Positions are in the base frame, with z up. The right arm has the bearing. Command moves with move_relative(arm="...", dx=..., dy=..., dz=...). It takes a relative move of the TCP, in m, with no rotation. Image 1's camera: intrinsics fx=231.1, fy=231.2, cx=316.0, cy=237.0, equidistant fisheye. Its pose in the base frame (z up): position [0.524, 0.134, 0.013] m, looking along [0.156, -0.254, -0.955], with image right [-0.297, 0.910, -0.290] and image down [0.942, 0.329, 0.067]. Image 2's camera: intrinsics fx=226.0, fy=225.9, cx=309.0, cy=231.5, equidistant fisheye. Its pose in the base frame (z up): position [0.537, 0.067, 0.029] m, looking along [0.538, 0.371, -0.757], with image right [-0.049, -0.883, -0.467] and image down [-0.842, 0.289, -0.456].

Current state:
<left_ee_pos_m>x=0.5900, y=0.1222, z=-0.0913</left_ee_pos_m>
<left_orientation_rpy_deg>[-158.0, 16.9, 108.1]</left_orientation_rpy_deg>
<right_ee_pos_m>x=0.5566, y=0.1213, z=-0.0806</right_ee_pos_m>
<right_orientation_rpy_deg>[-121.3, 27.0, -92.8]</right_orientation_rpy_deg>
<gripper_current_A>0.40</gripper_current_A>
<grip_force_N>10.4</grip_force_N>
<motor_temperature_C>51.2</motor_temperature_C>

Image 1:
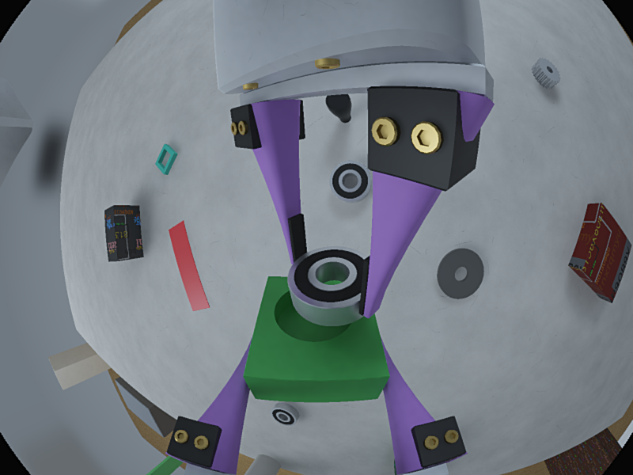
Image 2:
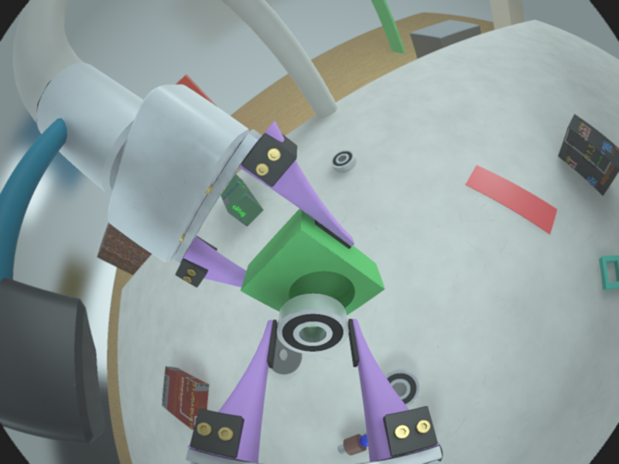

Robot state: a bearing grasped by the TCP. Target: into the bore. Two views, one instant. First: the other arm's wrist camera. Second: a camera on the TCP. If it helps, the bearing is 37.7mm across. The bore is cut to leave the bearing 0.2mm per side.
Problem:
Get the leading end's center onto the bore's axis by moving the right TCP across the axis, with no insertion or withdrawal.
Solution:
move_relative(arm="right", dx=0.0027, dy=-0.0079, dz=0.0028)

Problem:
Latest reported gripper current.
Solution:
0.40 A

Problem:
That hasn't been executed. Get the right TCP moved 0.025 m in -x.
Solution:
move_relative(arm="right", dx=-0.0250, dy=0.0000, dz=0.0000)
